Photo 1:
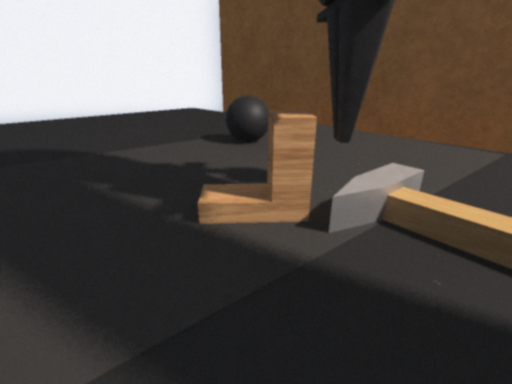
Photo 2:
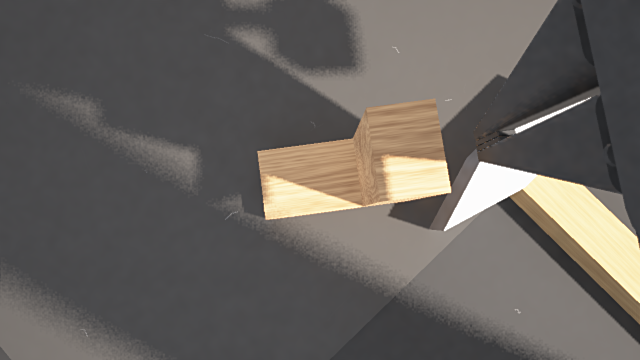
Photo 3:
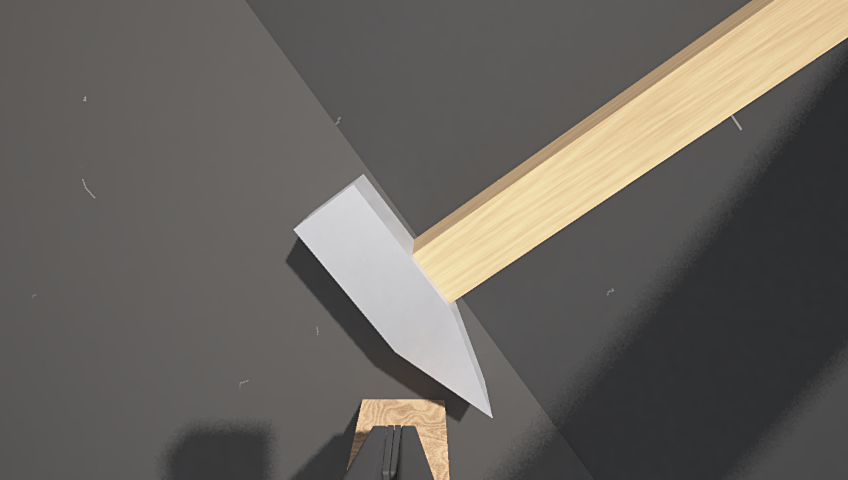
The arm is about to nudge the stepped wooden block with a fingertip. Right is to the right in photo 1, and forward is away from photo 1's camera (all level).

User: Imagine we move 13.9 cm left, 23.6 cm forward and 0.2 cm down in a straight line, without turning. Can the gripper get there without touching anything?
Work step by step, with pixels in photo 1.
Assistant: Path of the gripper's tip: (341, 141) to (204, 107)
Height above the table: 5.5 cm to 5.3 cm
Nothing is in the way.
Answer: Yes.
